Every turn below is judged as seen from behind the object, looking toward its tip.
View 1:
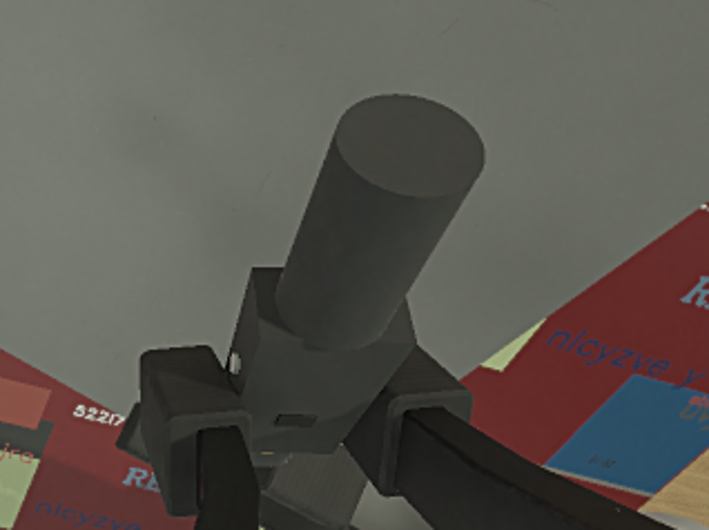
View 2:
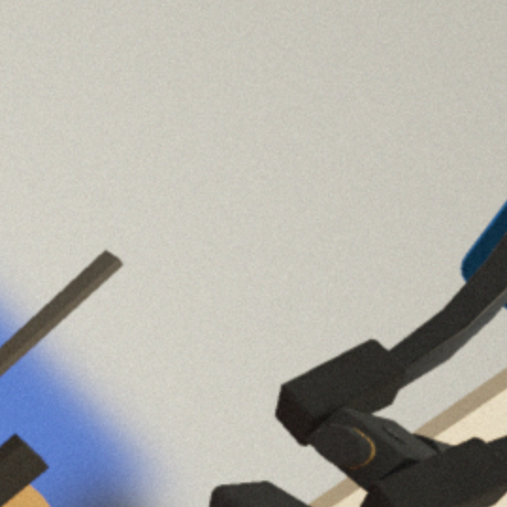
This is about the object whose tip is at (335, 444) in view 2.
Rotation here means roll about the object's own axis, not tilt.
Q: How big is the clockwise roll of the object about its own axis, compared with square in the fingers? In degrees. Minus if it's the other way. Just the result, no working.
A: 8
